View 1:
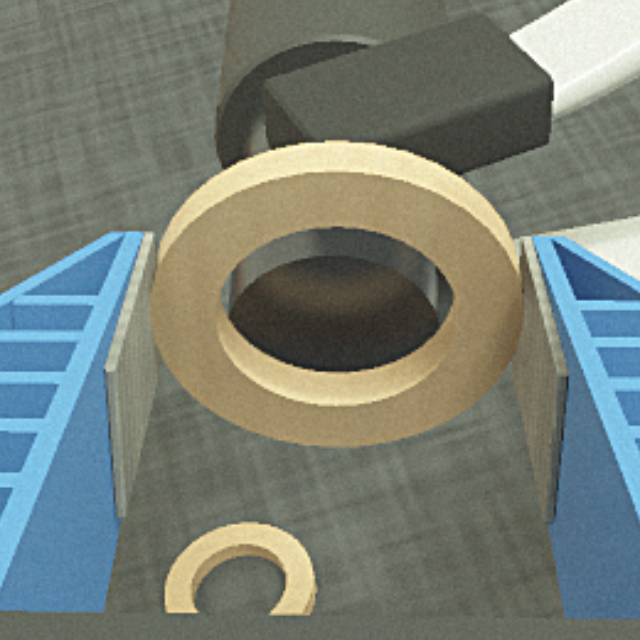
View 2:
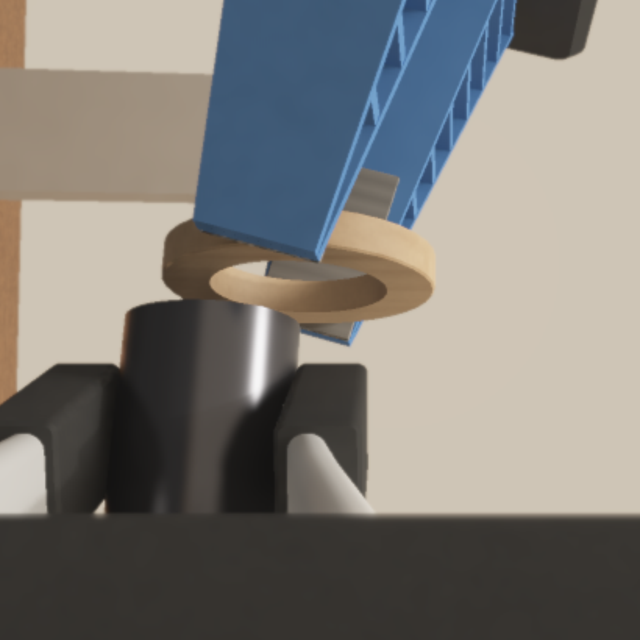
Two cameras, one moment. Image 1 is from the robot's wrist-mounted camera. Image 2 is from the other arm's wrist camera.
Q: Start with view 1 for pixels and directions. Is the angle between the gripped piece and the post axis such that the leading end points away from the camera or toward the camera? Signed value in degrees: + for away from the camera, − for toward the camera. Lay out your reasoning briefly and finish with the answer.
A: Leading end at x=336, y=288
10 mm back along its center line: x=336, y=357
If it were straight, that would be at x=336, y=357
The difference has a component of 0.0 px toward the camera
At about 7.46 px/mm, that's 0.0 / 7.46 = 0.0 mm
Its rear end leans asin(0.0 / 10) = 0° that way
So: 0

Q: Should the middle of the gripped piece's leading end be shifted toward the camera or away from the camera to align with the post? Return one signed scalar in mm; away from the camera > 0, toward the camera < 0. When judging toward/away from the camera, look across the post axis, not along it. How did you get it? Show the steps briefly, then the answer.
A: View 1: leading end at x=336, y=288, post at x=332, y=337
View 2: leading end at x=299, y=288, post at x=213, y=323
Let g be the gap along the axis, d the offset away from view 1's camera, and s the offset to the right in view 1
s ≈ 0.4 mm
In view 1 it looks -4.9 mm out along the axis: 0.69 g + 0.73 d = -4.9
In view 2 it looks 5.5 mm out along the axis: 0.97 g - 0.06 d + 0.24 s = 5.5
Solving: g = 4.9 mm, d = -11.3 mm
So: 11.3
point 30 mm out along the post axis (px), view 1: x=330, y=556
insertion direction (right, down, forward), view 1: [0.02, -0.68, 0.73]
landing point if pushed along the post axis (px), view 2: x=297, y=323
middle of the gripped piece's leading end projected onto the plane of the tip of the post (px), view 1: x=337, y=257

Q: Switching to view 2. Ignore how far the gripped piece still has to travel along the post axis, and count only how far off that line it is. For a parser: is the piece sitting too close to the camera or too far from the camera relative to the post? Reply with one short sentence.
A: It is too close to the camera.

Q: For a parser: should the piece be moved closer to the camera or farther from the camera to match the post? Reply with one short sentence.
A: It should be moved farther from the camera.
